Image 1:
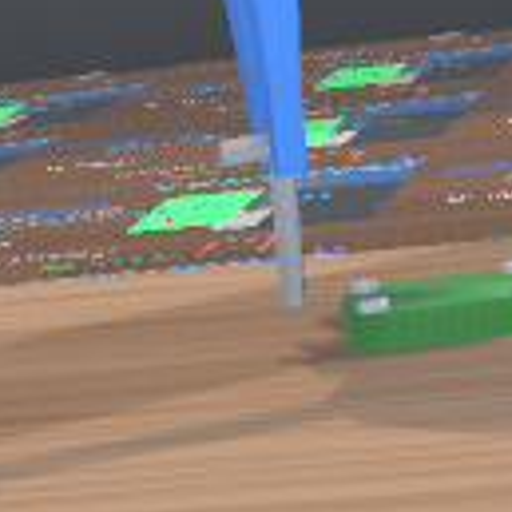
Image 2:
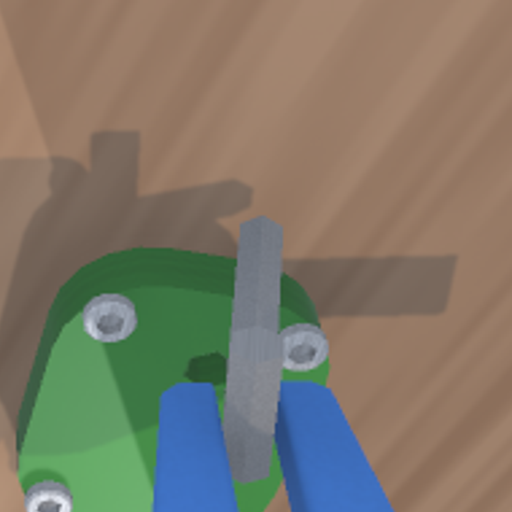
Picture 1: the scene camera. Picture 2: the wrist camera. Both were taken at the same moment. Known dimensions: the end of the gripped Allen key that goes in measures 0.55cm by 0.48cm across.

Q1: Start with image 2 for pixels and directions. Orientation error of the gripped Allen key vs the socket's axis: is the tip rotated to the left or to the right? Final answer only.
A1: right

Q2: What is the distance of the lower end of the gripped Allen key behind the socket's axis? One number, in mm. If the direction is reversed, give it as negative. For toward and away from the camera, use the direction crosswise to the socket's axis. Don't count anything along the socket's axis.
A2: -20.4

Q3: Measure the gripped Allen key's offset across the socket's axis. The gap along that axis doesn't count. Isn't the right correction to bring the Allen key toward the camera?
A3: No

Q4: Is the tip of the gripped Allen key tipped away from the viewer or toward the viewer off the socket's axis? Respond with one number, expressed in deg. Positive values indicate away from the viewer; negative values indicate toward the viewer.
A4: 4

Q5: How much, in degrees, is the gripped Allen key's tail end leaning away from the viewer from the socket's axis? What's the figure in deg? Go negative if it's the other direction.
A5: -4

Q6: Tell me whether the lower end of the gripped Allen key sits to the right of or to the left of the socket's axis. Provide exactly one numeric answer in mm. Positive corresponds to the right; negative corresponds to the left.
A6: 9.2

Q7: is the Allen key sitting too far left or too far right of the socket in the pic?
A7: too far right

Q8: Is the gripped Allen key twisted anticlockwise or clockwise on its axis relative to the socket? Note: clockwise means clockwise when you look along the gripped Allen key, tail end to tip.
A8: anticlockwise
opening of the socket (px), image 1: (400, 293)
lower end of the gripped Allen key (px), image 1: (294, 305)
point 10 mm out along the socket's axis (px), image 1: (395, 246)
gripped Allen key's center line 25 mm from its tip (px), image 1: (284, 192)
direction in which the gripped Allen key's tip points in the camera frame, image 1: [0.12, 0.90, 0.43]
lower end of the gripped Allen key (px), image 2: (260, 233)
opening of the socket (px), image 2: (210, 373)
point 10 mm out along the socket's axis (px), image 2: (220, 429)
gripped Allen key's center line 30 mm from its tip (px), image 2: (248, 405)
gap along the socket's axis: 0.6 mm
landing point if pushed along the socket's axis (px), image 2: (260, 230)
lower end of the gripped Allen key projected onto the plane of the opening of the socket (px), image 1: (294, 308)

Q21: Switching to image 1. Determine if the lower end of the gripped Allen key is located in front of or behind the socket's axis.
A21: in front

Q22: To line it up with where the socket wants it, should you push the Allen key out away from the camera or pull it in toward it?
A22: Push out
